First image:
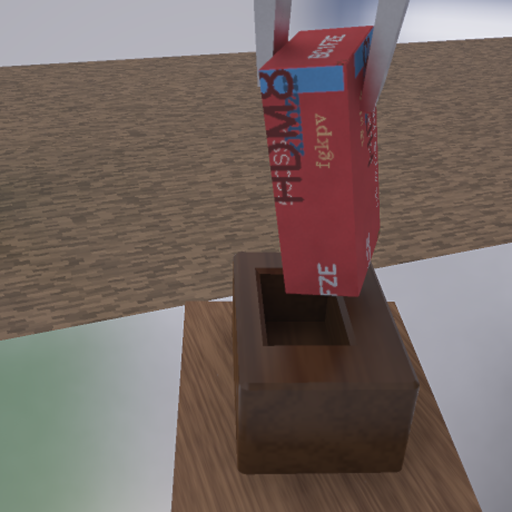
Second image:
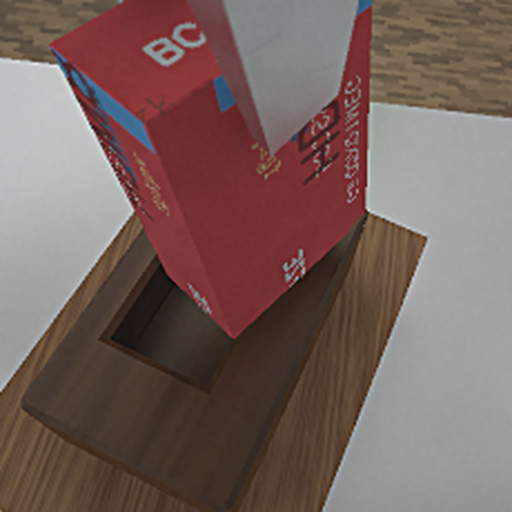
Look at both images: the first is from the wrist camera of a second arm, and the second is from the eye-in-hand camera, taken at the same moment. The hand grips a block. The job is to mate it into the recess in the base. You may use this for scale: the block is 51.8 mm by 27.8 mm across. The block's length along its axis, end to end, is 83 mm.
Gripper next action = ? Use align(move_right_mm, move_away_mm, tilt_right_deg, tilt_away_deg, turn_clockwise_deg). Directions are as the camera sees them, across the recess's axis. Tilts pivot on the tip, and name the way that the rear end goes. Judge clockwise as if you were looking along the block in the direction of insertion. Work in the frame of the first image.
align(-11.8, -14.4, 9, 1, -20)
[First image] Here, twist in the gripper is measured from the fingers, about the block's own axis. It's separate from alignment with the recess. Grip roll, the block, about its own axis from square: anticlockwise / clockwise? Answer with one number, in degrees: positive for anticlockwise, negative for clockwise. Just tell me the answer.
0
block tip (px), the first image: (335, 261)
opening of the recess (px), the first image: (302, 303)
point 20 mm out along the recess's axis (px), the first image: (305, 258)
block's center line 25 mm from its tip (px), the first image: (331, 204)
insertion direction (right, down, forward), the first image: [-0.03, 0.83, 0.56]
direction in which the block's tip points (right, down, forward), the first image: [0.13, 0.82, 0.56]
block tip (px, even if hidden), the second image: (269, 245)
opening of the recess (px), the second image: (207, 277)
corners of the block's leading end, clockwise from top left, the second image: (170, 275), (299, 168), (363, 217), (234, 338)
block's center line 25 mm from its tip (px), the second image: (258, 194)
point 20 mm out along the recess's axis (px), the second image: (203, 247)
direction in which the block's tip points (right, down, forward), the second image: [0.03, 0.59, 0.81]
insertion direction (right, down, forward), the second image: [-0.12, 0.53, 0.84]
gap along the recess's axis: 12 mm
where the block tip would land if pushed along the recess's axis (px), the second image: (268, 263)
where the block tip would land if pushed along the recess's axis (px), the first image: (332, 288)
